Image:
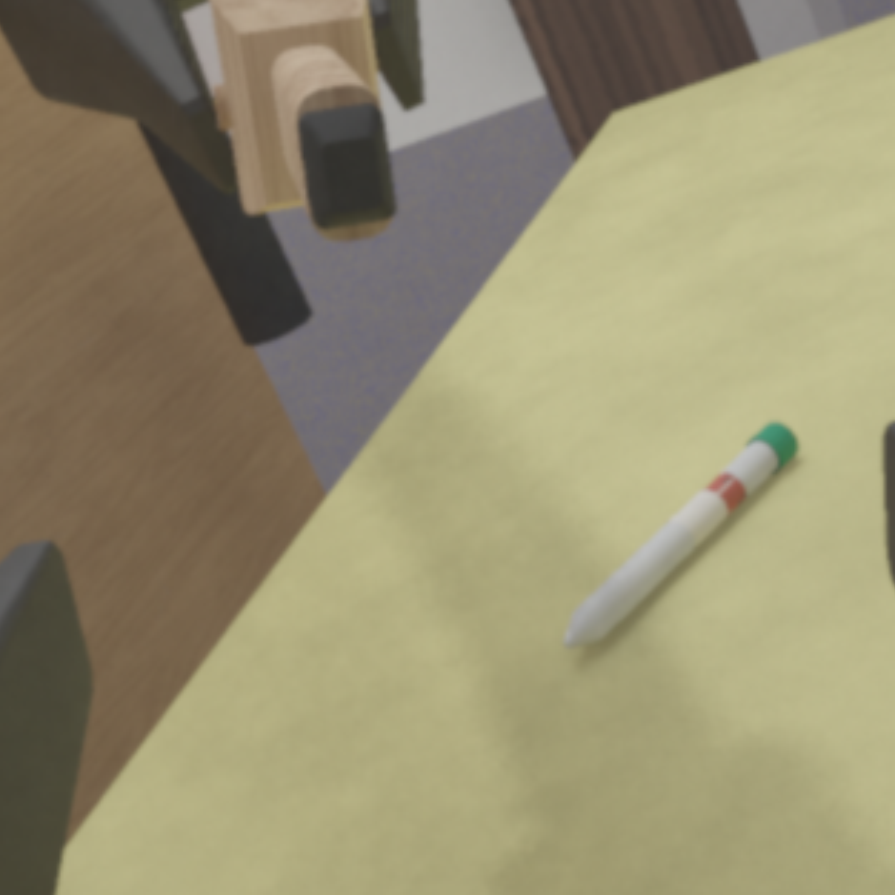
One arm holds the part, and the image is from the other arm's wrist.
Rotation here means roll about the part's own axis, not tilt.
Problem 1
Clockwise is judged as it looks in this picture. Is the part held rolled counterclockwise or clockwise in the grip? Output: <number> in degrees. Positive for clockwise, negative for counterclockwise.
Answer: 16
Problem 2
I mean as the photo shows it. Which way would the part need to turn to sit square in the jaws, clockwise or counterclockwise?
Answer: Counterclockwise
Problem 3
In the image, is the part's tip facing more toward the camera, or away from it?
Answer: Toward
